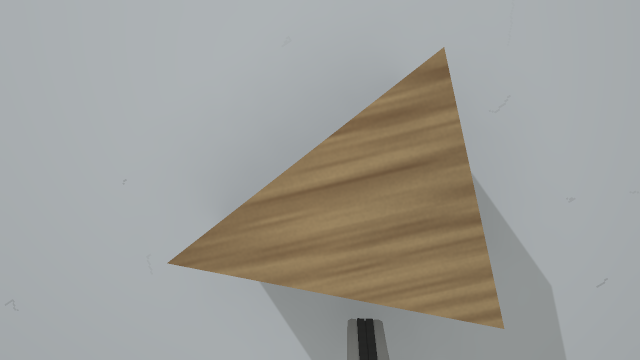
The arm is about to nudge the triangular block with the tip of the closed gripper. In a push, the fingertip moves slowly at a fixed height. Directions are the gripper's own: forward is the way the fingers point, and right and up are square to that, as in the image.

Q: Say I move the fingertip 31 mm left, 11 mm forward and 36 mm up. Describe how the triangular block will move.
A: It slides, and turns clockwise by about 25° (seen from above).
